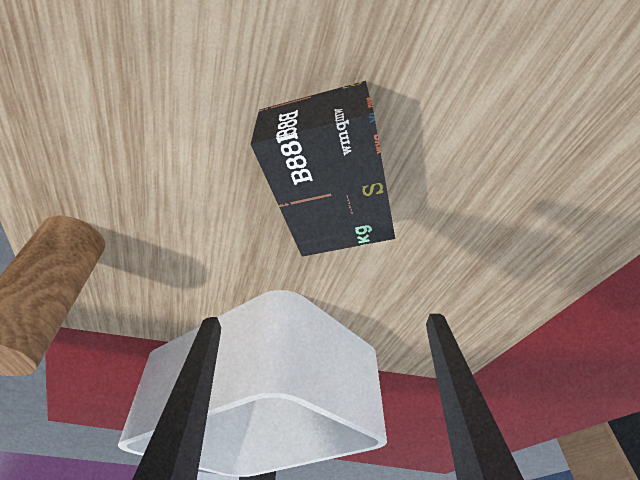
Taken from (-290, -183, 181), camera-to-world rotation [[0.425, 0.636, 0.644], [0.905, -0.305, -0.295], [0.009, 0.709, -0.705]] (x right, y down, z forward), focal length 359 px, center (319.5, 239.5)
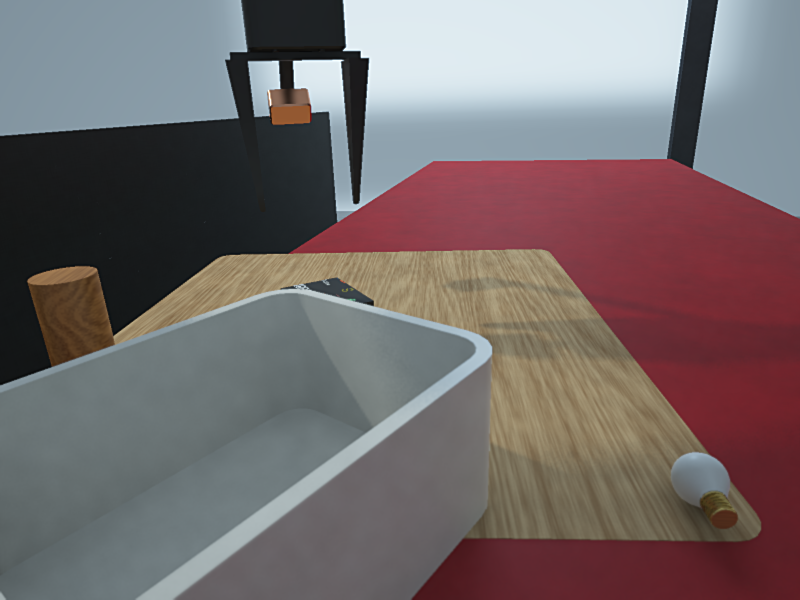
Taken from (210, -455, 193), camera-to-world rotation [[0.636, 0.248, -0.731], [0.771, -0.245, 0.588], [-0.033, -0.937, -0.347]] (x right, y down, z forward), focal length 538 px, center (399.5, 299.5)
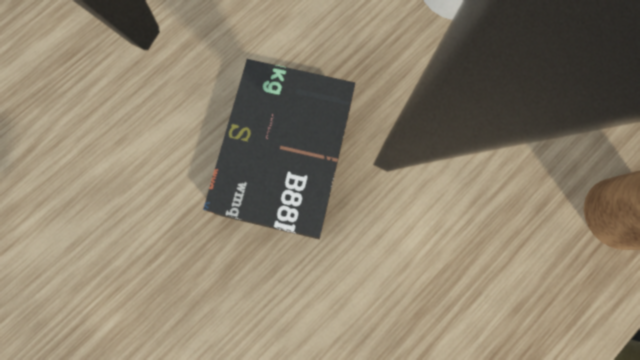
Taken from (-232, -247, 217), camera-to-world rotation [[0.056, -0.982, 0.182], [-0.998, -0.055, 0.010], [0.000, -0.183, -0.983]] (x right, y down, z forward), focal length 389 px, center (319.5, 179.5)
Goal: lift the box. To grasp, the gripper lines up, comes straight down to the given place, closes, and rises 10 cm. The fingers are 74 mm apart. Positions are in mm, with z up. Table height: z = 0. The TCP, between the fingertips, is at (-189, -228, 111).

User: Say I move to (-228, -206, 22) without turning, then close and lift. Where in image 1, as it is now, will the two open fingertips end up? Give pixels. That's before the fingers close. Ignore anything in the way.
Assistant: (244, 90) and (412, 87)

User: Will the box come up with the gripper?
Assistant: No
